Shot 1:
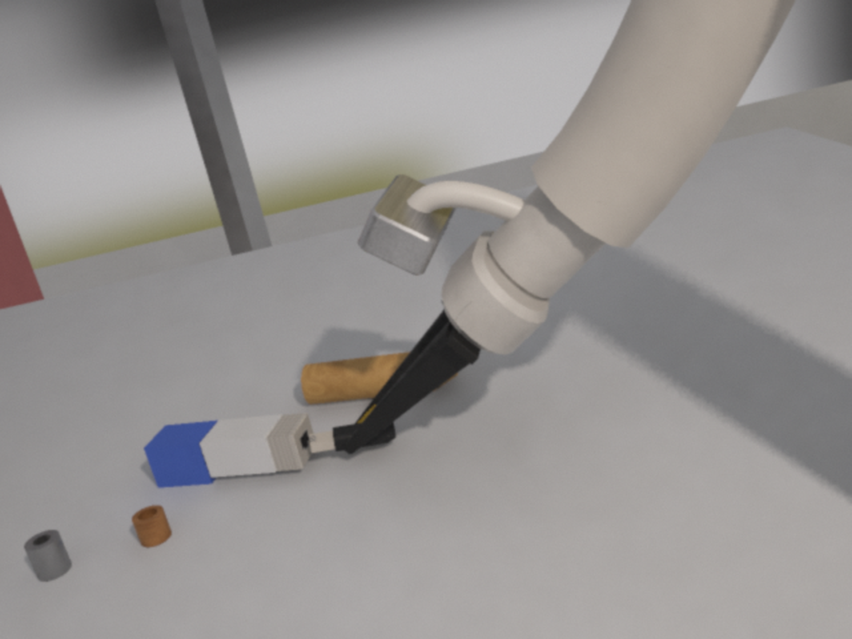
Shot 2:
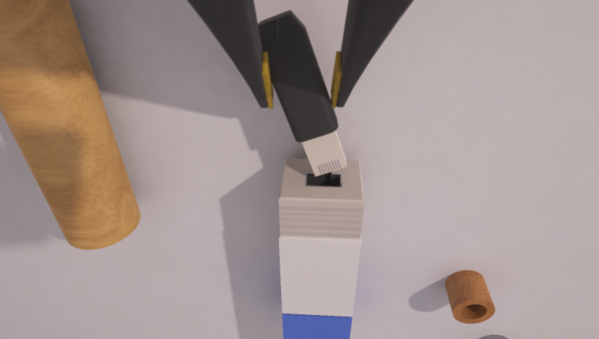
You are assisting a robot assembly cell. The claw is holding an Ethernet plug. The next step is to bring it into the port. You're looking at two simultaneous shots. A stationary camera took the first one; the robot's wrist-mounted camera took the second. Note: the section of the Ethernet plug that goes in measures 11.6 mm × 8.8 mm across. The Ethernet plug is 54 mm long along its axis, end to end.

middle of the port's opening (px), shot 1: [304, 439]
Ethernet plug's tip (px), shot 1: [310, 443]
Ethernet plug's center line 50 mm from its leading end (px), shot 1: [388, 430]
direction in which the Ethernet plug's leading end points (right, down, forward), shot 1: [-0.98, 0.15, -0.09]
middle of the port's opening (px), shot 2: [323, 179]
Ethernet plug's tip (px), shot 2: [330, 167]
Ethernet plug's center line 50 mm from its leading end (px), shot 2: [279, 29]
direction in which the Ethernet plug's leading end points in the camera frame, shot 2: [0.34, 0.82, 0.46]
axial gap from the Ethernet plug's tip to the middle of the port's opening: 4.2 mm
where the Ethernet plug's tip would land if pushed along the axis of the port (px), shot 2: [330, 176]
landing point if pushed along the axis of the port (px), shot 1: [304, 444]
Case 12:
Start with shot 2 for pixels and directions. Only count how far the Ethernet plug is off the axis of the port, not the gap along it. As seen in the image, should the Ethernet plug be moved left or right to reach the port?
Left
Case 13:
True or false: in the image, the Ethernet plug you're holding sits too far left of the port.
False
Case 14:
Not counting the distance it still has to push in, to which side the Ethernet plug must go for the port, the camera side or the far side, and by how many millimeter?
To the camera side, 2.0 mm.
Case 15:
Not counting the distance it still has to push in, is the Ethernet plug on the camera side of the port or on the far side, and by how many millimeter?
On the far side, 2.0 mm.
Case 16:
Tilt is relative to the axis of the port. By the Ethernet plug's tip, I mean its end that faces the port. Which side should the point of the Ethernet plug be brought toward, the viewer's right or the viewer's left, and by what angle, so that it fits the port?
The viewer's left, 20°
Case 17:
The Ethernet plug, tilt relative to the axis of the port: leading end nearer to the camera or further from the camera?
nearer
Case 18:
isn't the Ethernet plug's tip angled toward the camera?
yes
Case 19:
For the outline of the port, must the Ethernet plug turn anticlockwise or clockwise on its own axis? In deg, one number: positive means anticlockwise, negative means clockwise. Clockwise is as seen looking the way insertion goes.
-3
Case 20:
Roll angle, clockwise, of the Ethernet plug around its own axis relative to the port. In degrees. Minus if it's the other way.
-3
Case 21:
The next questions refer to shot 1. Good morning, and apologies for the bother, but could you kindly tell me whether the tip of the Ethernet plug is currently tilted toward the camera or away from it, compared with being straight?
Toward
